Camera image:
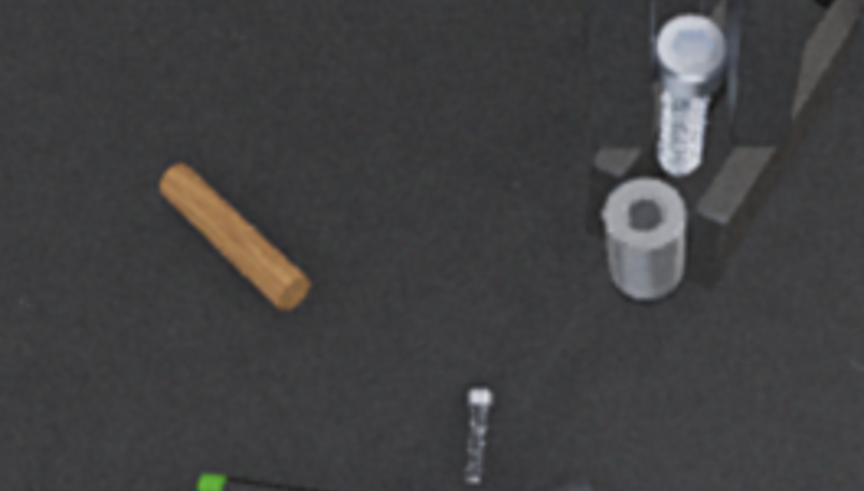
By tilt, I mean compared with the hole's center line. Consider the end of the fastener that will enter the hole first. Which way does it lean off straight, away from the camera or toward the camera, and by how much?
Away from the camera, 8°

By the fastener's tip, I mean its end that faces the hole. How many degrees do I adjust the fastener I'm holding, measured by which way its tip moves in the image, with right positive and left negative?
2°

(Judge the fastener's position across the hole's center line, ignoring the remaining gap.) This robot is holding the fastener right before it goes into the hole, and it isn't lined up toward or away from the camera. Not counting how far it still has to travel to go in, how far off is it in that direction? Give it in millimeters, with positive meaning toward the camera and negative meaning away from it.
+7 mm

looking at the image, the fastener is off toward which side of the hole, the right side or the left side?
the right side

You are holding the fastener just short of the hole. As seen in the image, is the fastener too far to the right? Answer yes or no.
Yes

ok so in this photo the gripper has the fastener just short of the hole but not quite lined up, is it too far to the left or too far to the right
too far to the right
